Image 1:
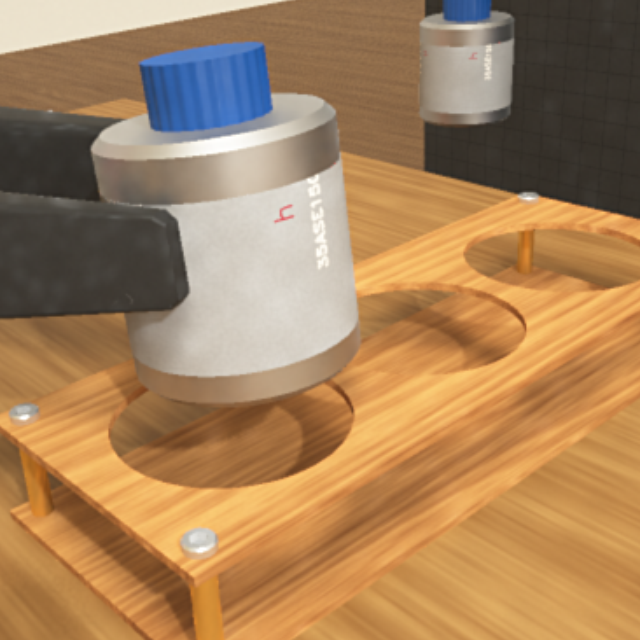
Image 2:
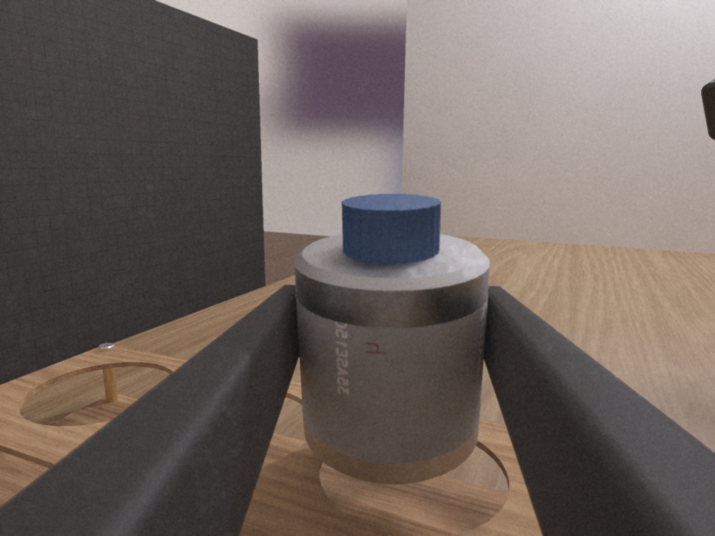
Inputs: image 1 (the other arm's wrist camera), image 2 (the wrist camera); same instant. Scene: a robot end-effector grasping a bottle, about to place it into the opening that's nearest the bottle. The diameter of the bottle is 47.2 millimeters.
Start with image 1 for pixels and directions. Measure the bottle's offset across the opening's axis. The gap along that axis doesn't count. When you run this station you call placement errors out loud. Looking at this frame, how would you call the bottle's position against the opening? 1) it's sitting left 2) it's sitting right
2
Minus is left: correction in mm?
-4.9 mm
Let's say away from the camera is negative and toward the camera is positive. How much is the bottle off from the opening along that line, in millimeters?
-4.4 mm
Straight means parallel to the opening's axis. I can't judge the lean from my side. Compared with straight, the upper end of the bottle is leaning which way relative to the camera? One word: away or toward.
away
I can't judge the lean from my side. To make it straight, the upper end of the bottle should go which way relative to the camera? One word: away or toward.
toward
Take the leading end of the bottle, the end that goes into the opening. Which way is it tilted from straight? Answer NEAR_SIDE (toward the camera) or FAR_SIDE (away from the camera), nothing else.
NEAR_SIDE
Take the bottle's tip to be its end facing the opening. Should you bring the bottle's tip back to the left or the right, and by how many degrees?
The left, 3.9°
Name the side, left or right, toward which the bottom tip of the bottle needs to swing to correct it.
left
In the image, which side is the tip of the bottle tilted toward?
Right
